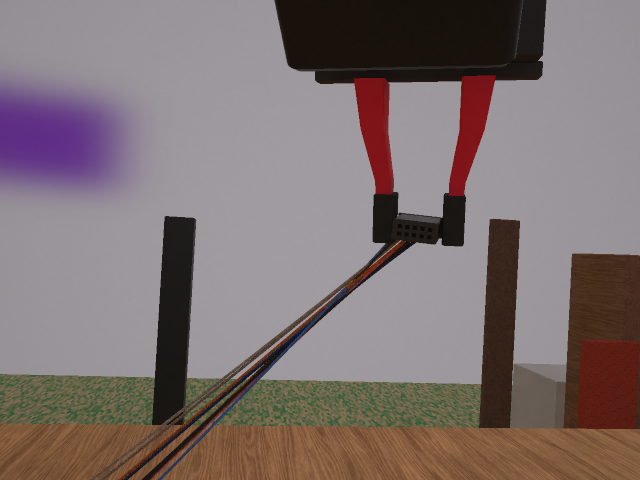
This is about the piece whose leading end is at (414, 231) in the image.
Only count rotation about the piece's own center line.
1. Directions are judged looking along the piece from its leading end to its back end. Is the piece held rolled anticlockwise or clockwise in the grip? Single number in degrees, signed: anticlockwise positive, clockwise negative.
-5
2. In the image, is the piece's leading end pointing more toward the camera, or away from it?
toward
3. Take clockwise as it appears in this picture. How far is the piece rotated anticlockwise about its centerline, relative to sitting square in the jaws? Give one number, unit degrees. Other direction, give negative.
-5
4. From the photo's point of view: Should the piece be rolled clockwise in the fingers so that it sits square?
no
